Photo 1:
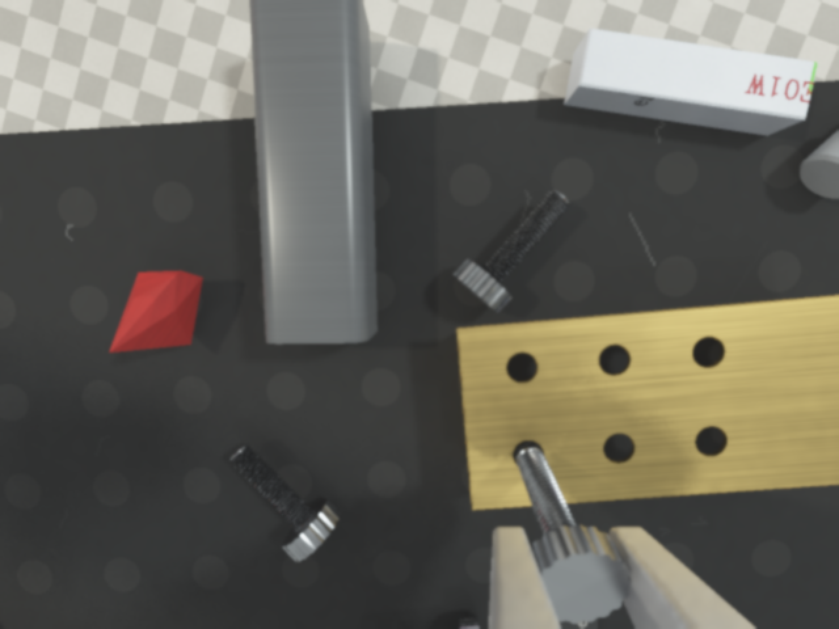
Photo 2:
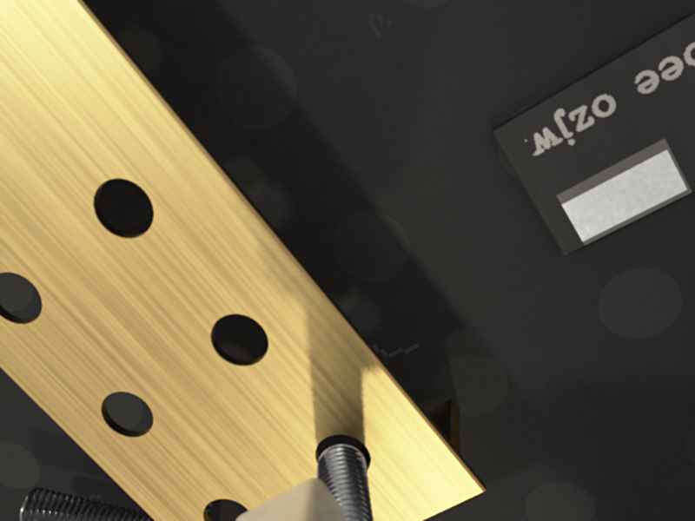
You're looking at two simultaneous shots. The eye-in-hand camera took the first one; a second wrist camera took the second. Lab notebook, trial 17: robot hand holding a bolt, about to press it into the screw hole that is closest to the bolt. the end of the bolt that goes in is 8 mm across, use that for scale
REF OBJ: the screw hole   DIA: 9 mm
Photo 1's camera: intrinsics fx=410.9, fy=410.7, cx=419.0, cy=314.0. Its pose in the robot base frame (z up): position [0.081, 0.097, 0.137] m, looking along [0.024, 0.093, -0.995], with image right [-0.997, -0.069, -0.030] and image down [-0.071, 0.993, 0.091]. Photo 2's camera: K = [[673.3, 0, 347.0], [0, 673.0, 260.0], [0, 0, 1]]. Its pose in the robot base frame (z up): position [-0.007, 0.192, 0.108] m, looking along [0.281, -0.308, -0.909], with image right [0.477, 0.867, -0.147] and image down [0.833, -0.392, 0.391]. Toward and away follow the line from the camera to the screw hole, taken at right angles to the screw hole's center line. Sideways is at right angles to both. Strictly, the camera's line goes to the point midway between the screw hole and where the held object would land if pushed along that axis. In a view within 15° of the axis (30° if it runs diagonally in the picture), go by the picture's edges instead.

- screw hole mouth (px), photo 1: (528, 455)
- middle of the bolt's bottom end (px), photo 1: (530, 458)
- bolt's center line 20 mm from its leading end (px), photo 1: (552, 514)
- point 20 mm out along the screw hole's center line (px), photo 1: (548, 491)
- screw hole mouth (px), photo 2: (342, 457)
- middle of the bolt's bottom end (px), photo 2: (341, 465)
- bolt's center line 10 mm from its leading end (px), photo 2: (343, 502)
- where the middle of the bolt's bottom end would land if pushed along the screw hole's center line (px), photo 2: (343, 457)
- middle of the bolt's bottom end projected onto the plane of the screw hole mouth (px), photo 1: (528, 455)
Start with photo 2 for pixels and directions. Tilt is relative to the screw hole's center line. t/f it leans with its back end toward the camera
true
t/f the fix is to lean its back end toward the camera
false
